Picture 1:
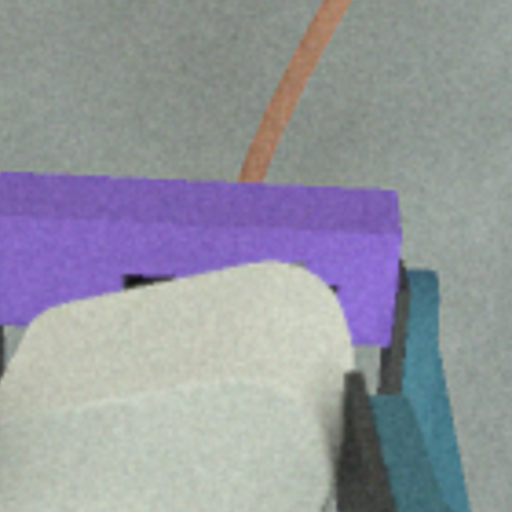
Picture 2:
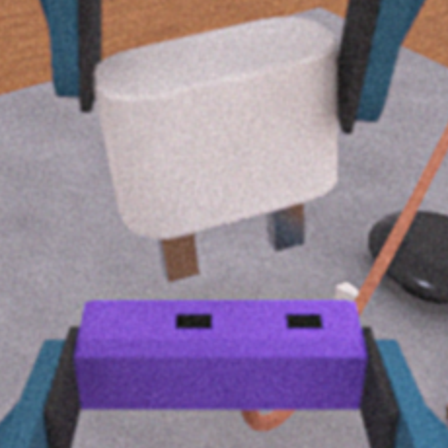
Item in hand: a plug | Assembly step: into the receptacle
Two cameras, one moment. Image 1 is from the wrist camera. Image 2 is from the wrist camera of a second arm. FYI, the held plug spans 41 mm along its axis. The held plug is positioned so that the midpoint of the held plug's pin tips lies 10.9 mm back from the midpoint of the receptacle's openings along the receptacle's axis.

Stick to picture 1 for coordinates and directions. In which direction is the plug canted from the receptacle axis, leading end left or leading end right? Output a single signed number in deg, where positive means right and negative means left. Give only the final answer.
5

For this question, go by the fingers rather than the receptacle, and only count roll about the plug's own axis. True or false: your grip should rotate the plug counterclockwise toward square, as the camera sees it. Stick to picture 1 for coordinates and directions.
False

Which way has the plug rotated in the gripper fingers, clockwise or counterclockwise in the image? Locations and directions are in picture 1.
Counterclockwise

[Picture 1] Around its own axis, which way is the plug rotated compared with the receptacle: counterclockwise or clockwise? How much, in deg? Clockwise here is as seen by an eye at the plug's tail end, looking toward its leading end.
counterclockwise, 19 degrees

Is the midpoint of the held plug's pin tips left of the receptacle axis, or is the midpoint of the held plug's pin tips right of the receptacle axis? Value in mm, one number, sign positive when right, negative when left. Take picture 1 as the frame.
-3.3

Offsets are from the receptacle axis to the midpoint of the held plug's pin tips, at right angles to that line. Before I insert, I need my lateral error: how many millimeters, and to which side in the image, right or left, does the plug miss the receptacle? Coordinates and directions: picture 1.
3.3 mm, left

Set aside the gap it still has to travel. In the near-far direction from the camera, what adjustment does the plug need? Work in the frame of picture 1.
Move it farther from the camera.

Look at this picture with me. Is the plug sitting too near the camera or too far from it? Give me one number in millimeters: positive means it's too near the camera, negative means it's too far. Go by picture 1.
+5.6 mm
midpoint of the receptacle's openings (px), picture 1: (228, 296)
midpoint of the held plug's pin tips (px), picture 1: (203, 295)
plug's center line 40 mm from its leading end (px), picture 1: (144, 473)
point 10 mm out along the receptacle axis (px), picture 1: (225, 332)
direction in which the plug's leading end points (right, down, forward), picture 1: [0.19, -0.53, 0.82]
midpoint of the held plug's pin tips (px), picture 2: (234, 259)
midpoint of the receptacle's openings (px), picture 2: (249, 321)
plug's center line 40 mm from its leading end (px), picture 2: (215, 60)
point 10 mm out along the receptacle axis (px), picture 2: (250, 280)
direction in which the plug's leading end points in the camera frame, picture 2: [0.10, 0.75, 0.65]
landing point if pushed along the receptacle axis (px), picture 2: (233, 303)
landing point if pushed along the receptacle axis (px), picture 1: (208, 257)
